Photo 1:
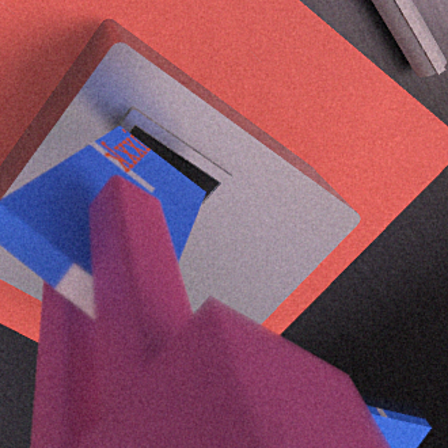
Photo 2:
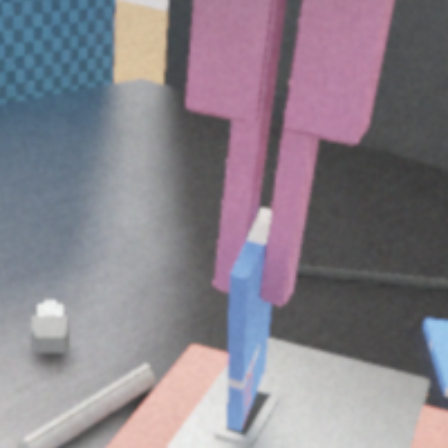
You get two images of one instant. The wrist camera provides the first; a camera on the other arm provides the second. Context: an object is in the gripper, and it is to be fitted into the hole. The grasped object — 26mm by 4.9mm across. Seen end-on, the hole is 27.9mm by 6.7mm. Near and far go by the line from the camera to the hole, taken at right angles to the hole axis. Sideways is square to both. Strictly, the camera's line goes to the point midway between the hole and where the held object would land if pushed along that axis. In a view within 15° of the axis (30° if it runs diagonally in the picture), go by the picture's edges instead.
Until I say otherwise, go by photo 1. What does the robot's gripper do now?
Tilt the object's back end 13 degrees right and 17 degrees away from the camera, pivoting on its tip. Shift the object 3.2 mm right and 5.4 mm away from the camera. Then push it straight in.
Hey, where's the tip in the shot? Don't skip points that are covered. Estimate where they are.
[156, 166]
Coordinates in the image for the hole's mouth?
[170, 165]
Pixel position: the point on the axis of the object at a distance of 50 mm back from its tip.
[102, 230]
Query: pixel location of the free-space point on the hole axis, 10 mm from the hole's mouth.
[177, 181]
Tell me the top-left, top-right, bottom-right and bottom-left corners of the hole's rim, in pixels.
[135, 126], [219, 183], [203, 202], [119, 146]
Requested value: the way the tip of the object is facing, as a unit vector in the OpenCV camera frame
[0.25, -0.22, 0.94]
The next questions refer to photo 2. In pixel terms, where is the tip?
[246, 398]
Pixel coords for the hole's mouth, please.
[249, 411]
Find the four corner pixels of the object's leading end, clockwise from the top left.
[251, 366], [265, 370], [240, 431], [226, 427]
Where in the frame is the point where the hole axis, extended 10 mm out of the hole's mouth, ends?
[252, 386]
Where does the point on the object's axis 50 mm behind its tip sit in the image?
[252, 293]
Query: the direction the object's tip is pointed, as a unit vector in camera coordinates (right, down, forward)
[-0.01, 0.56, 0.83]
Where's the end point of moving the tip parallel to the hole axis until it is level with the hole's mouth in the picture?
[243, 420]
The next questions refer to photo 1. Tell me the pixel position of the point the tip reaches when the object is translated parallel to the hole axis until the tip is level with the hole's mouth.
[151, 152]
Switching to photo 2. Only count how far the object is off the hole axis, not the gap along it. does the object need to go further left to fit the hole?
no
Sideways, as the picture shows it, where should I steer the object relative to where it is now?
Further right
